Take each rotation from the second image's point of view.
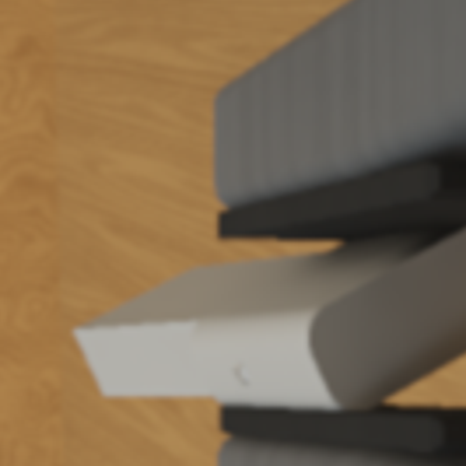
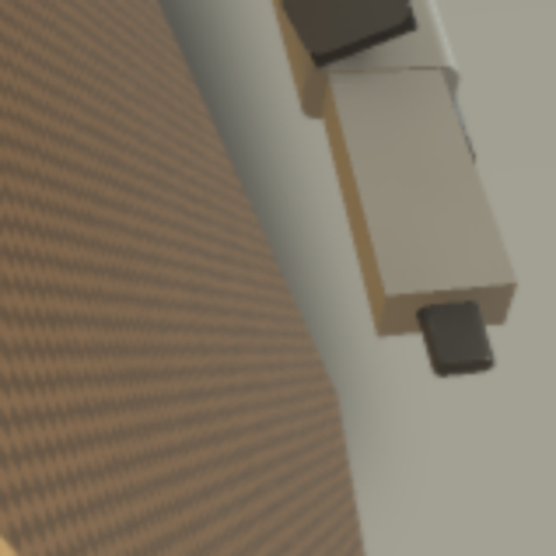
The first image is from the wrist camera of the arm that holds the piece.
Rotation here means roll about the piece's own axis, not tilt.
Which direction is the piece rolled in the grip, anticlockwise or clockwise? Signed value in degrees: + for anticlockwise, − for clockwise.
-26
